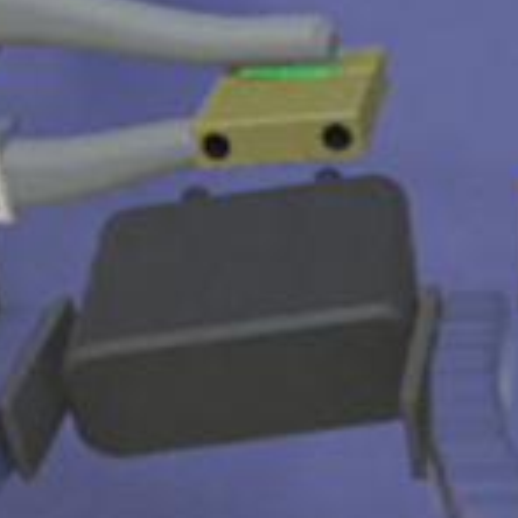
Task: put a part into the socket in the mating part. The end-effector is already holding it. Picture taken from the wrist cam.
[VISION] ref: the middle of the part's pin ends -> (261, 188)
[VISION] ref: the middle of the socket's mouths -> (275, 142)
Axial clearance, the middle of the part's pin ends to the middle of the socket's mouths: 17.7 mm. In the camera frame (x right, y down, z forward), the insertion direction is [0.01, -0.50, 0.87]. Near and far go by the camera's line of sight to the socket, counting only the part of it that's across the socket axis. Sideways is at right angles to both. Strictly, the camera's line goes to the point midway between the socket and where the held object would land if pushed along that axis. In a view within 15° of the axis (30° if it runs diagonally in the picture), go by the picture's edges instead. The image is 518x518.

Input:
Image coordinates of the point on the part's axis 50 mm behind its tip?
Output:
(244, 382)
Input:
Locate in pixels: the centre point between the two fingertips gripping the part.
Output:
(250, 327)
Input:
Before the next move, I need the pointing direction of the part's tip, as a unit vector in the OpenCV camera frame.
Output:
[-0.15, -0.48, 0.86]
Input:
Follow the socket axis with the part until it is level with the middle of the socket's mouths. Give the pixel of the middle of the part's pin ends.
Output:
(286, 135)
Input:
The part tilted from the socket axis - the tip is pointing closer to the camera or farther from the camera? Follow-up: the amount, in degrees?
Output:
farther, 5 degrees
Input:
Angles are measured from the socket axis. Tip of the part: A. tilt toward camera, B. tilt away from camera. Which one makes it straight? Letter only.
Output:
A
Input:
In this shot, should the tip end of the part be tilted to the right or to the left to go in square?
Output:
It should be tilted to the right.
